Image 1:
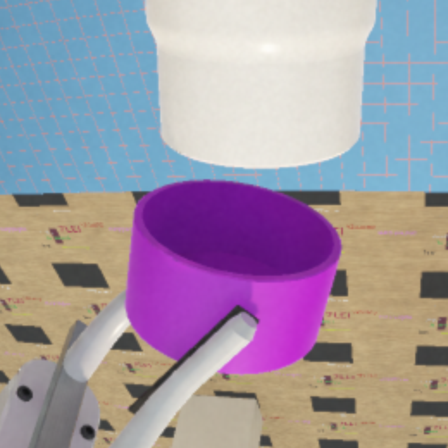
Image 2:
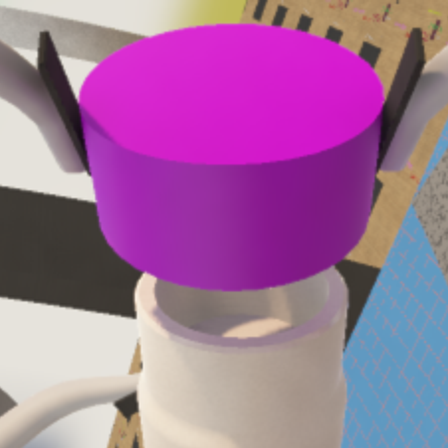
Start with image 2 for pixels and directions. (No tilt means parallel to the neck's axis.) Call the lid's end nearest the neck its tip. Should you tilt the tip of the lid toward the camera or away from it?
toward
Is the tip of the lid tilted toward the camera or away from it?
away
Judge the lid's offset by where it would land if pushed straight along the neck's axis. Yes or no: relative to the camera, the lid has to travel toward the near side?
No
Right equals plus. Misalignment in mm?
-1.0 mm
